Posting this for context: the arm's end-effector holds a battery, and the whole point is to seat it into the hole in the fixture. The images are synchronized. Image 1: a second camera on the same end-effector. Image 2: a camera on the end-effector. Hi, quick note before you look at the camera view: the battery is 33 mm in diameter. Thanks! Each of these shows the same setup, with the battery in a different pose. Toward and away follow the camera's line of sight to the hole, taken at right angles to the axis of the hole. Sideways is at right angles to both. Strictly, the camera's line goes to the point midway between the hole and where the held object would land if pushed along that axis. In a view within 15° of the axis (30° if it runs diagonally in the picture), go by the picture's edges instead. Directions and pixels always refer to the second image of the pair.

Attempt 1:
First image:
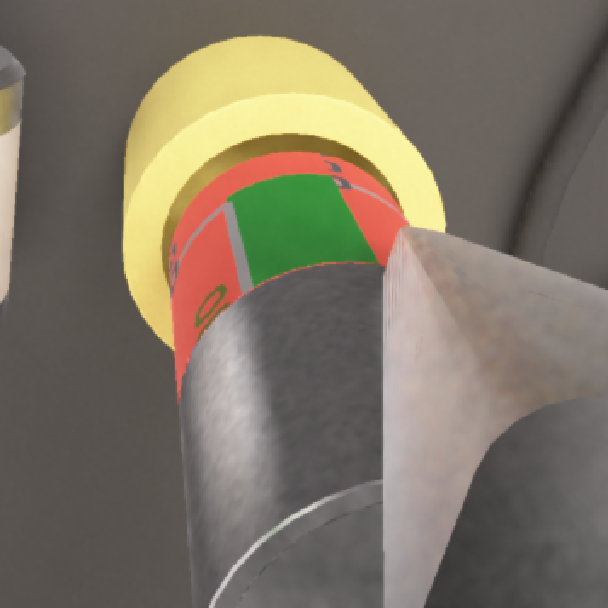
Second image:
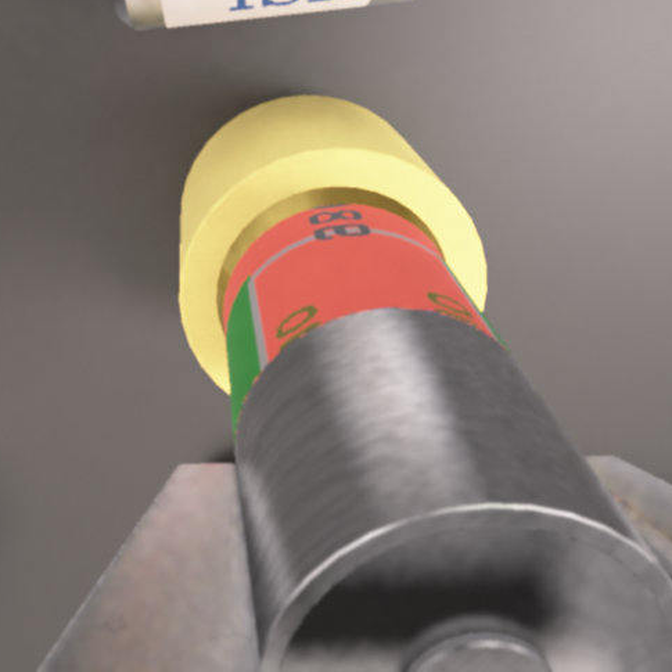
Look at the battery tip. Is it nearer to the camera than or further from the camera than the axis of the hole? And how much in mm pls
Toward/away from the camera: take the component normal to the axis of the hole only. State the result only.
0 mm
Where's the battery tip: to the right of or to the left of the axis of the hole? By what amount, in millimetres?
0 mm
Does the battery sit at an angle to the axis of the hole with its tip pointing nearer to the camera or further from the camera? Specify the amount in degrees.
0°
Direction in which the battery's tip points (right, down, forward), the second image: [0.00, -0.31, 0.95]

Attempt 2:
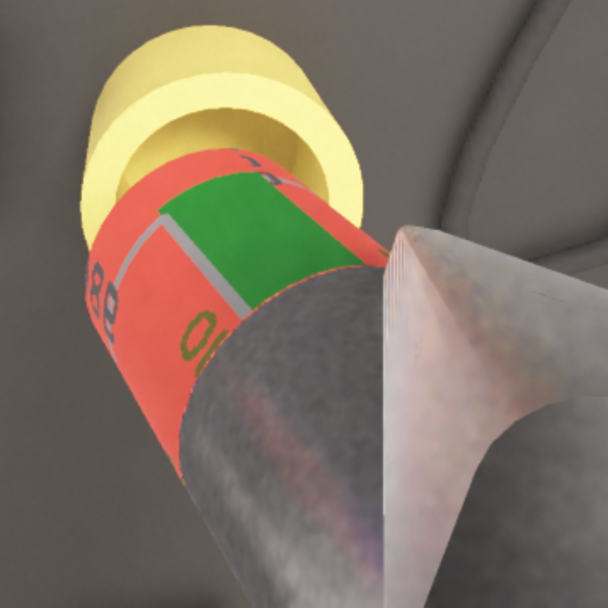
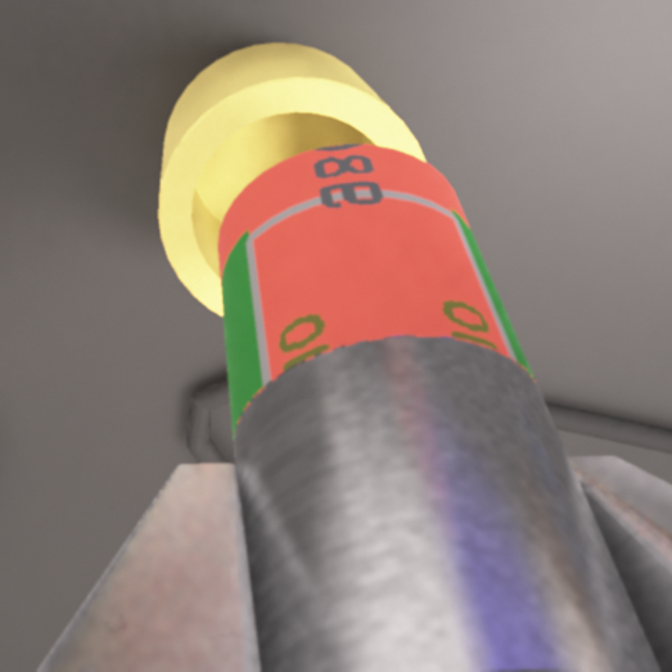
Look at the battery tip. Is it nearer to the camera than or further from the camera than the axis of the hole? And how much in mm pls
4 mm nearer
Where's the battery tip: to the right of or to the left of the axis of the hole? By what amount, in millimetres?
5 mm right
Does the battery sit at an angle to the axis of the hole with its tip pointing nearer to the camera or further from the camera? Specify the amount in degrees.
20° nearer
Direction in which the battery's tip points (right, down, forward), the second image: [-0.03, -0.62, 0.78]

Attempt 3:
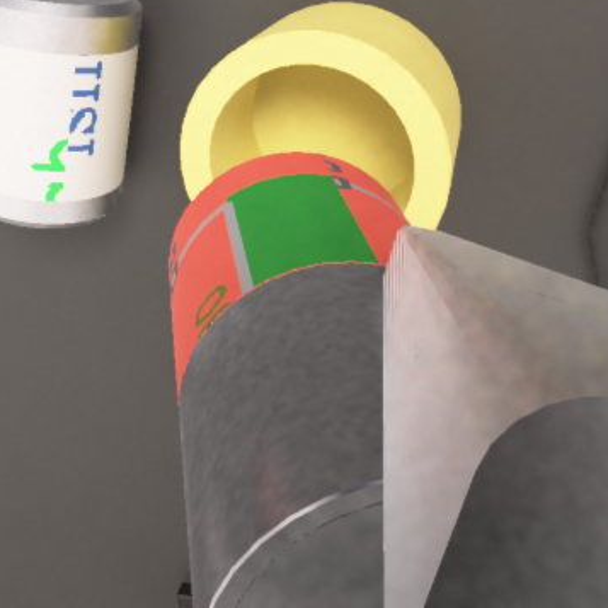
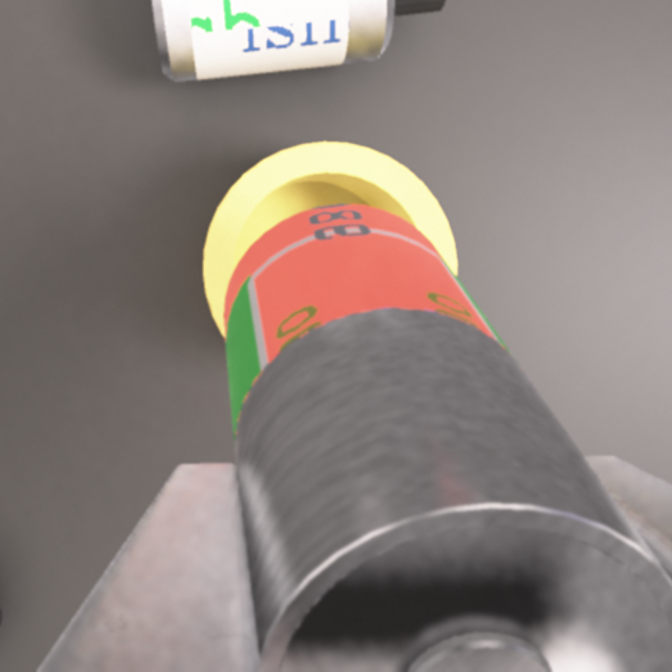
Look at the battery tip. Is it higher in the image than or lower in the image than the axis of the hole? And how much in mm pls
5 mm lower
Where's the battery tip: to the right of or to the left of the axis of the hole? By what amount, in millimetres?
3 mm left
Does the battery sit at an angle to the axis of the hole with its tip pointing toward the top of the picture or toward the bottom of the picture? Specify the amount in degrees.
22° up
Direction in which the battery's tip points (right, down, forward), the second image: [0.00, -0.31, 0.95]

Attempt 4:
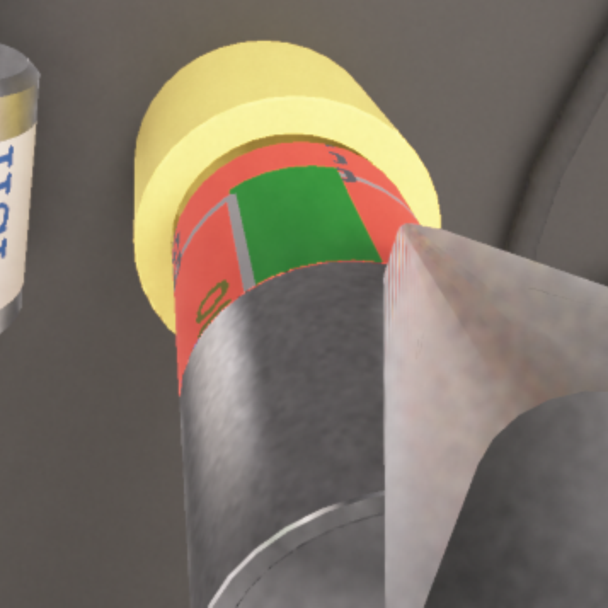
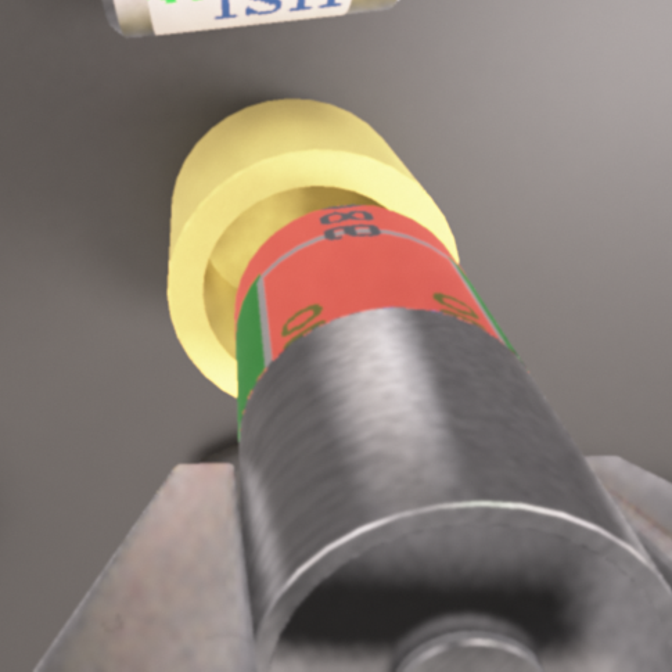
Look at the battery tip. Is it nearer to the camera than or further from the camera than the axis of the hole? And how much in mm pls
1 mm nearer
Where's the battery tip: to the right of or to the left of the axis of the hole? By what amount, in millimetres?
4 mm right
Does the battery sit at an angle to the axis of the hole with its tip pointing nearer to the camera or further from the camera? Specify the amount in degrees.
1° further
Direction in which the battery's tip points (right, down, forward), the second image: [0.04, -0.31, 0.95]

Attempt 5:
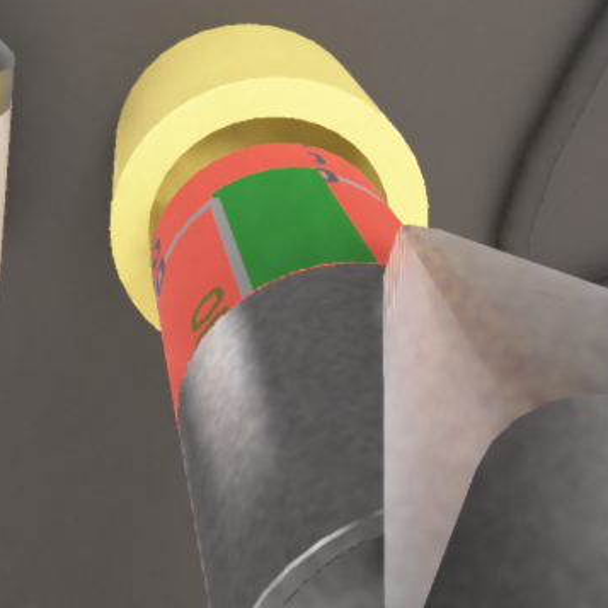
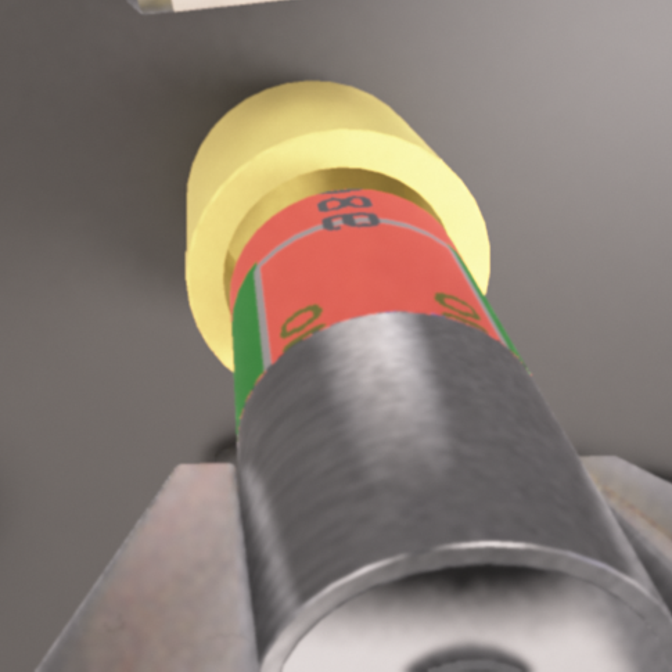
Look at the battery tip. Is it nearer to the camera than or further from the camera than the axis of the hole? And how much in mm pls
1 mm nearer
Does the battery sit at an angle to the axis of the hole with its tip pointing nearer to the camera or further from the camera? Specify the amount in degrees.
4° nearer
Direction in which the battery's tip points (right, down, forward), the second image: [0.02, -0.39, 0.92]
